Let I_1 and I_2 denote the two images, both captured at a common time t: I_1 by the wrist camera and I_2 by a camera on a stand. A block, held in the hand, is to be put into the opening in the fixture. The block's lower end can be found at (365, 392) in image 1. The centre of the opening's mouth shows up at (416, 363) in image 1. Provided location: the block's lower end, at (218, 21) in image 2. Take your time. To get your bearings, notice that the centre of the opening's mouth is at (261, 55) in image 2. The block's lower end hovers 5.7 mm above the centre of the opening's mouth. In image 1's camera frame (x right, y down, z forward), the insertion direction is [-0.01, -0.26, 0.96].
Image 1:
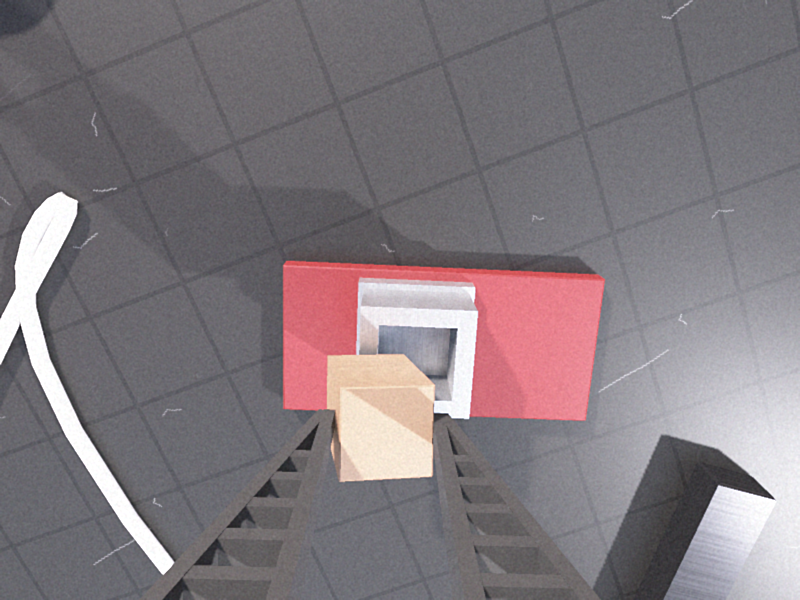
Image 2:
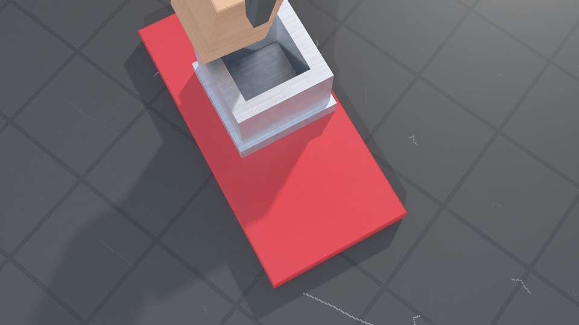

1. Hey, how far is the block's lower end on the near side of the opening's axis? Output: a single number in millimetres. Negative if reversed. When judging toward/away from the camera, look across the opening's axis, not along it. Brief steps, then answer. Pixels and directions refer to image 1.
Image 1: leading end at (365, 392), opening at (416, 363)
Image 2: leading end at (218, 21), opening at (261, 55)
Let g be the gap along the axis, d the offset away from image 1's camera, and s the offset to the right in image 1
s ≈ -16.4 mm
In image 1 it looks 7.4 mm out along the axis: 0.36 g + 0.93 d + 0.1 s = 7.4
In image 2 it looks 12.9 mm out along the axis: 0.44 g - 0.38 d - 0.81 s = 12.9
Solving: g = 5.6 mm, d = 7.5 mm
So: -7.5

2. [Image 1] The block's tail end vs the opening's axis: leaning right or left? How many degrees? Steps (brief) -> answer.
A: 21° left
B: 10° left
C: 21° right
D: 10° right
Leading end at (365, 392)
30 mm back along its center line: (380, 419)
If it were straight, that would be at (360, 436)
The difference has a component of 19.6 px right
At about 3.66 px/mm, that's 19.6 / 3.66 = 5.4 mm
Its tail end leans asin(5.4 / 30) = 10° that way, so its leading end points left
So: D

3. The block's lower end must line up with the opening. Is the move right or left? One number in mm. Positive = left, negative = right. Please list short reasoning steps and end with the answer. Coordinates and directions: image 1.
Leading end at (365, 392), opening at (416, 363)
Gap along the axis ≈ 5.7 mm
Pushed straight in, it lands at (365, 385)
Its miss has a component of 50.1 px left
Scale that way ≈ 3.05 px/mm
Offset = 50.1 / 3.05 = 16.4 mm
So: -16.4

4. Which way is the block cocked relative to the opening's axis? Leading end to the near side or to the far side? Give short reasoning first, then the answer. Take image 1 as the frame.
Leading end at (365, 392)
30 mm back along its center line: (380, 419)
If it were straight, that would be at (360, 436)
The difference has a component of 15.5 px to the near side
At about 3.34 px/mm, that's 15.5 / 3.34 = 4.6 mm
Its tail end leans asin(4.6 / 30) = 9° that way, so its leading end points to the far side
So: Far side
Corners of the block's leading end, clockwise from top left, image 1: (327, 355), (403, 354), (401, 427), (326, 430)
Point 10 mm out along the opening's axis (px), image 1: (417, 375)
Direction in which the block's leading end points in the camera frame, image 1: [-0.19, -0.11, 0.98]
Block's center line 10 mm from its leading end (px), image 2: (221, 9)
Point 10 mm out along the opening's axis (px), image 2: (260, 42)
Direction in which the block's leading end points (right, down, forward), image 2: [-0.23, 0.21, 0.95]
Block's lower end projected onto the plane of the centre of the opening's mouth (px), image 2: (219, 29)
